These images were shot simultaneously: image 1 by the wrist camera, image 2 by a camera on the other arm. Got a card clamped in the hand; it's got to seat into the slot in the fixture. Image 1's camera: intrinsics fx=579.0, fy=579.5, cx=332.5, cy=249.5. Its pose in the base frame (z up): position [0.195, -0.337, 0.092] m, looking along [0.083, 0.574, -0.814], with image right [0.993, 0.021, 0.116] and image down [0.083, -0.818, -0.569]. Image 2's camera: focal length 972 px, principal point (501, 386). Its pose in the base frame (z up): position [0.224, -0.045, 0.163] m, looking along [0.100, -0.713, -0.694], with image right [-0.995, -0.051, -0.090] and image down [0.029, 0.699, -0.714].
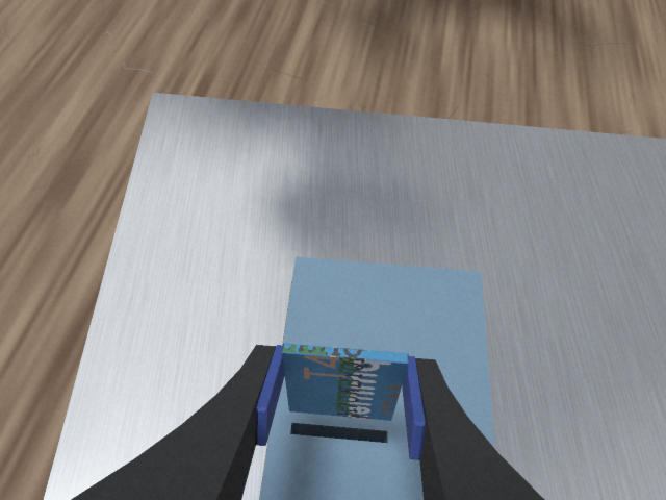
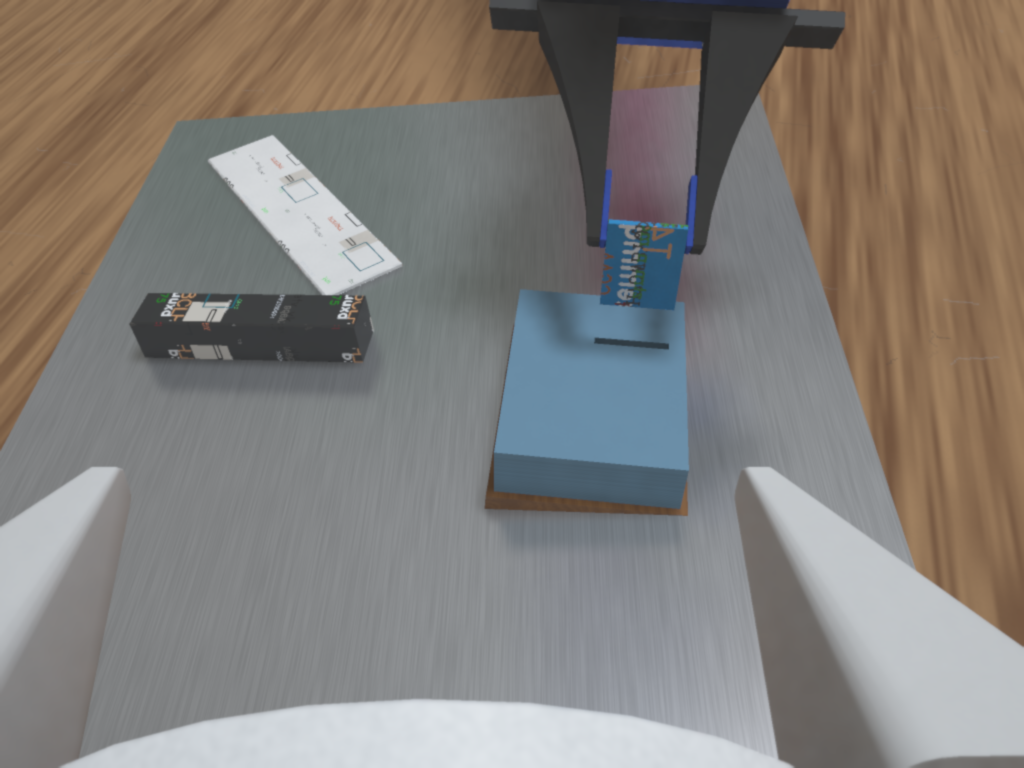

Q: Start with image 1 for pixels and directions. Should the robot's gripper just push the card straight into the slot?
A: Yes. It's lined up and straight, so guide it straight in.
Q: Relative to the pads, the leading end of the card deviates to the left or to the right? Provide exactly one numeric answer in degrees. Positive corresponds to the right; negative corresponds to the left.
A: 0
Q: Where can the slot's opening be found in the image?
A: (339, 432)
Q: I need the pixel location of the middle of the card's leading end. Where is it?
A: (340, 412)
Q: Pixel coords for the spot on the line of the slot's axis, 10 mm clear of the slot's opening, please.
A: (340, 419)
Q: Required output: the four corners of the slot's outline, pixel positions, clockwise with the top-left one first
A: (291, 422), (387, 431), (387, 443), (290, 434)
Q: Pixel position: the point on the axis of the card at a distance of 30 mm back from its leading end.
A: (344, 357)
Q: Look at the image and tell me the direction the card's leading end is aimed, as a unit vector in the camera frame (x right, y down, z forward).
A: [-0.02, 0.58, 0.81]
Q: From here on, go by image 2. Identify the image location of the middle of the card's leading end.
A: (636, 305)
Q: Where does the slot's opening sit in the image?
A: (631, 343)
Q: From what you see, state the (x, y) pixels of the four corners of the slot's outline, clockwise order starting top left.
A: (594, 337), (669, 343), (669, 349), (594, 343)
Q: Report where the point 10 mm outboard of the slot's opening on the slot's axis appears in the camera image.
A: (634, 320)
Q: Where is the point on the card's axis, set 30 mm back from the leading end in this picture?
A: (647, 229)
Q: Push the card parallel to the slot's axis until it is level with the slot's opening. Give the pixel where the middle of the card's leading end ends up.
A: (631, 342)
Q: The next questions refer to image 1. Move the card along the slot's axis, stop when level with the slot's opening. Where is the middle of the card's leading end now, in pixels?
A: (338, 434)
